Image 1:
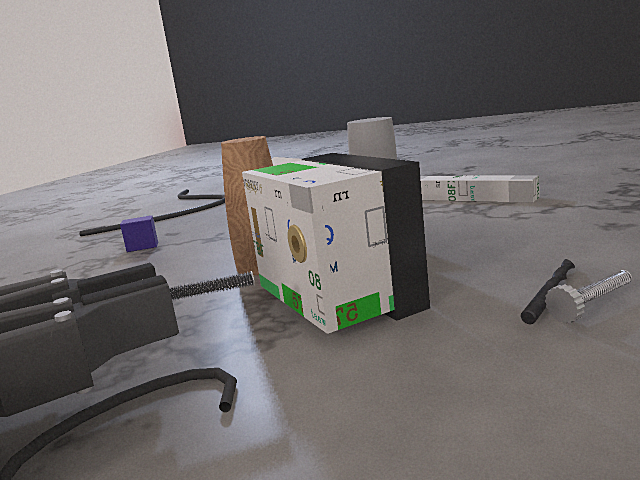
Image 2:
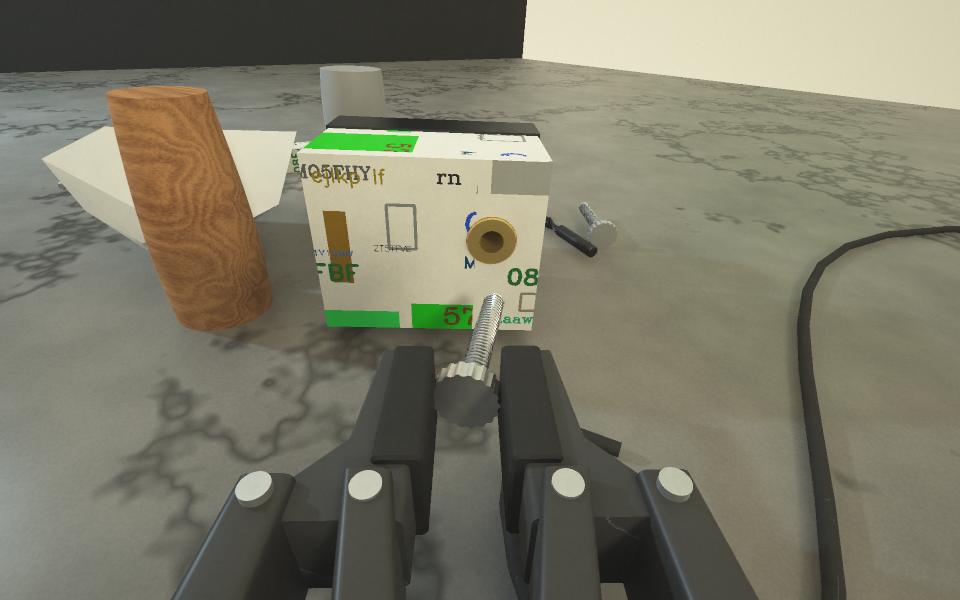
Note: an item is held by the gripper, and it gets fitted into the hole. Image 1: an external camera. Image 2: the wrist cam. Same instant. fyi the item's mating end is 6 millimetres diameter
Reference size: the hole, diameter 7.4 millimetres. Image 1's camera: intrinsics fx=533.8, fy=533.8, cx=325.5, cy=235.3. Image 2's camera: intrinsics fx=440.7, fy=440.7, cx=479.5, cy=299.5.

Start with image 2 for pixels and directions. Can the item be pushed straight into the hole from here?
No. Tilt the item's rear end 11.1 degrees right and 3.1 degrees away from the camera, pivoting on its tip. Move the item 0.9 mm right and 8.7 mm toward the camera. Then guide it straight in.
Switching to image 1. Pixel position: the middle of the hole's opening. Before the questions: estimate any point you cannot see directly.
(295, 244)
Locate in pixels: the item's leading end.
(253, 278)
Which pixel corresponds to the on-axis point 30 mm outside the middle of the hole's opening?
(223, 263)
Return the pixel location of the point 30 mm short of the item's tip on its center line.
(173, 293)
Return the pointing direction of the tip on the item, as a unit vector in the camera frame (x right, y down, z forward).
[0.95, -0.17, 0.26]
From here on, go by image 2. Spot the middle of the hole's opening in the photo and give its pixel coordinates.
(491, 242)
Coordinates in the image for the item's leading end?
(494, 301)
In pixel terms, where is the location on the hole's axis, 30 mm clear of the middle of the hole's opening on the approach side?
(497, 294)
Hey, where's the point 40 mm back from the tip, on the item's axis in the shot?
(465, 401)
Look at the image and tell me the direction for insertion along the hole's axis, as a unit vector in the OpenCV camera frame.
[-0.02, -0.54, 0.84]
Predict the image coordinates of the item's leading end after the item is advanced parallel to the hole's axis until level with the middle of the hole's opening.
(491, 267)
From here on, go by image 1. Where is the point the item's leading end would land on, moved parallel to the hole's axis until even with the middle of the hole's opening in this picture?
(298, 265)
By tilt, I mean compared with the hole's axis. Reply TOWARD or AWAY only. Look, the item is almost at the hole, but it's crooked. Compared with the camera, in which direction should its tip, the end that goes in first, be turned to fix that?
AWAY
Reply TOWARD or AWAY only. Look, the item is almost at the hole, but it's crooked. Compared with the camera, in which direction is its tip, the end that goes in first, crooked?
TOWARD
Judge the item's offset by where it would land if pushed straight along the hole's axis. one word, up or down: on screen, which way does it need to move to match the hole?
up
